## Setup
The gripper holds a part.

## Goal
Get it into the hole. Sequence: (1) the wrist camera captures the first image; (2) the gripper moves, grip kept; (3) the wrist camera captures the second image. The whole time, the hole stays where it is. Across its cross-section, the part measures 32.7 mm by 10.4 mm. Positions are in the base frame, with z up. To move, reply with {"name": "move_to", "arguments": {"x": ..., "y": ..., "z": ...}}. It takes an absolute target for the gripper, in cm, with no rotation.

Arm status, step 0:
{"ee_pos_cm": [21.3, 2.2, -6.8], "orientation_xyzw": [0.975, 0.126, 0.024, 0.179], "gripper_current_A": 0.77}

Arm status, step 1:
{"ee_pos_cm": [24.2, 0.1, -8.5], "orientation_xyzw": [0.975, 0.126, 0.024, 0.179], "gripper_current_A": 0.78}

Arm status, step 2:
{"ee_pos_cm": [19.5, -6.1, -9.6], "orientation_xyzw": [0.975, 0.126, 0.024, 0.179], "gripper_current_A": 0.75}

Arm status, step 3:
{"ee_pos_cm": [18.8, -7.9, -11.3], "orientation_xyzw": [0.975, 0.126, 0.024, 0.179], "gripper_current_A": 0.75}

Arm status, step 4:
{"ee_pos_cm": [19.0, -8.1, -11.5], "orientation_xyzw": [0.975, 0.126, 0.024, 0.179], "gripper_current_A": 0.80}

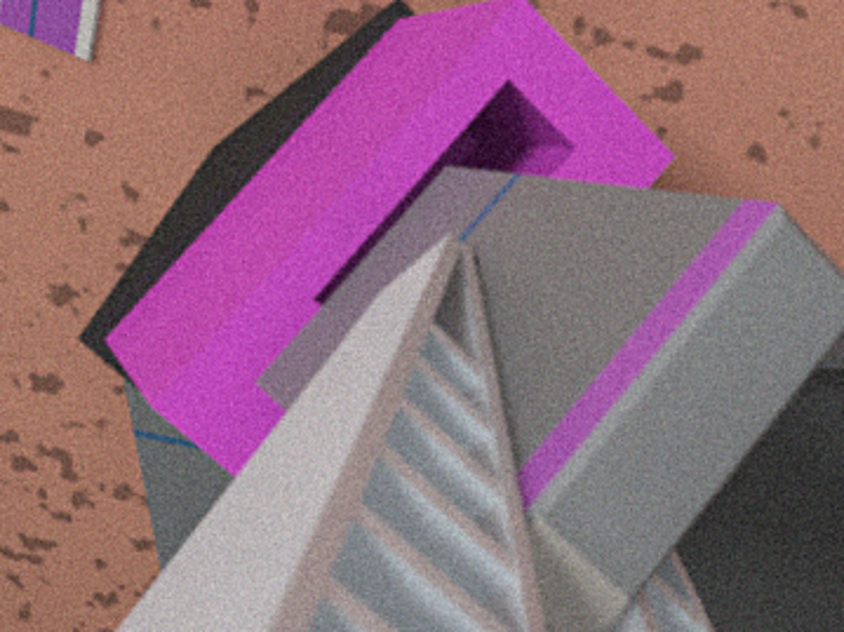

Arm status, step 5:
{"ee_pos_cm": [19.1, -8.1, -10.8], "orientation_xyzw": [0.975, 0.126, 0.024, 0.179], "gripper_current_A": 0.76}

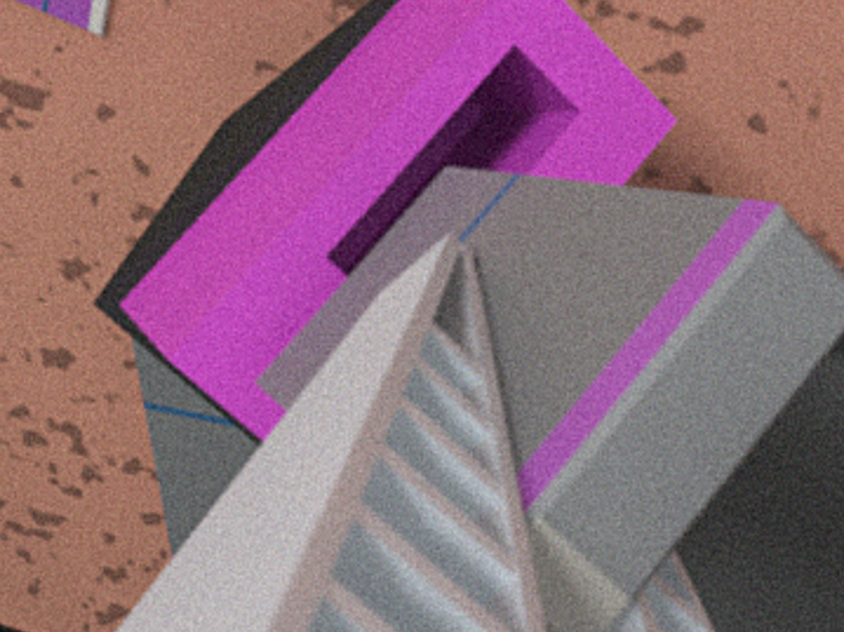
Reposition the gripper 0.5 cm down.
{"name": "move_to", "arguments": {"x": 19.1, "y": -8.1, "z": -11.3}}
